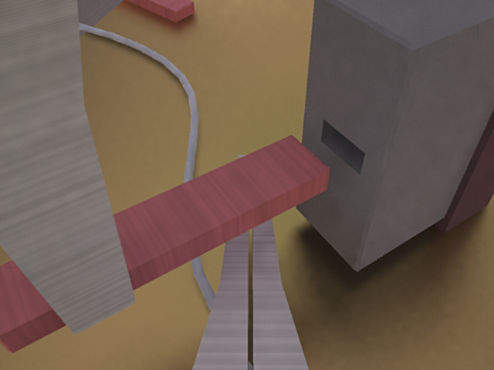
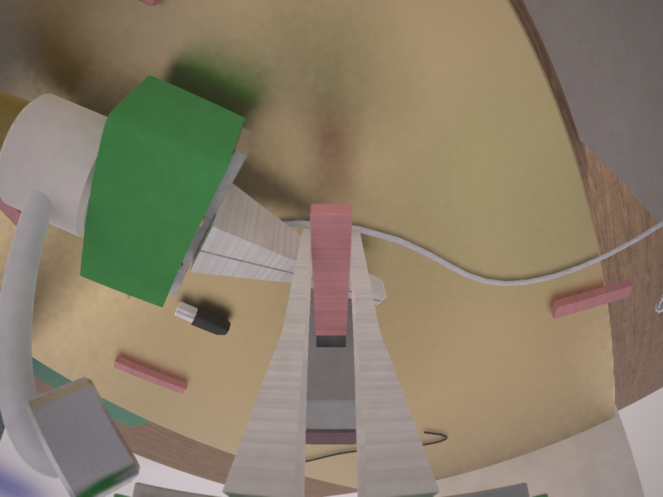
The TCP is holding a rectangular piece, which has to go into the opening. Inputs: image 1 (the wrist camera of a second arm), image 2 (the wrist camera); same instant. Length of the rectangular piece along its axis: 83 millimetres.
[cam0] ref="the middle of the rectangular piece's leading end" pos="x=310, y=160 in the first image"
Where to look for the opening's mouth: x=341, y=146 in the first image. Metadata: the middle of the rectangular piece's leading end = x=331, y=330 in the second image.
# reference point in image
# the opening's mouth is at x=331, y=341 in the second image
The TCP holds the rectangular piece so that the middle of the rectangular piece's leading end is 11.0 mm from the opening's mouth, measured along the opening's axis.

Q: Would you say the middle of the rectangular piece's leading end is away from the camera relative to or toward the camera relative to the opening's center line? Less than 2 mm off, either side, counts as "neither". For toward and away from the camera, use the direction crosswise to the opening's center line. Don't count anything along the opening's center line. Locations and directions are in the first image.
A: neither
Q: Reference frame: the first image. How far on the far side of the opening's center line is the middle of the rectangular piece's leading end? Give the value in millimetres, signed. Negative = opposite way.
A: -0.2
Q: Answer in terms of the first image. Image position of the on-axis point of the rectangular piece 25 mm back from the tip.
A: x=233, y=198
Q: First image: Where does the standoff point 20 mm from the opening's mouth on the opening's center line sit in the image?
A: x=284, y=174
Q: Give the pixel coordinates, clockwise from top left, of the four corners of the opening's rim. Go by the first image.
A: x=323, y=119, x=365, y=153, x=360, y=175, x=320, y=140
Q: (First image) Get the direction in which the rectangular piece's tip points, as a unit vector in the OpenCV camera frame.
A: [0.84, -0.40, 0.37]
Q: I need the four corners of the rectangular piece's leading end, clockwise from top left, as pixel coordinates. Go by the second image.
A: x=317, y=326, x=344, y=326, x=344, y=335, x=317, y=335
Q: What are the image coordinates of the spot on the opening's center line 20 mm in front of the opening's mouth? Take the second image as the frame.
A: x=331, y=320
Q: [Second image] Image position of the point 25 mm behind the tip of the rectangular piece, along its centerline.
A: x=331, y=302
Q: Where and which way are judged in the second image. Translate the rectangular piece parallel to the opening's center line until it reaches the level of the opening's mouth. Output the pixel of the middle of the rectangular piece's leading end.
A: x=331, y=341
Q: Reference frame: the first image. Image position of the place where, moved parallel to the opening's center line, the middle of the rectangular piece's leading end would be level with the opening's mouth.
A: x=341, y=145
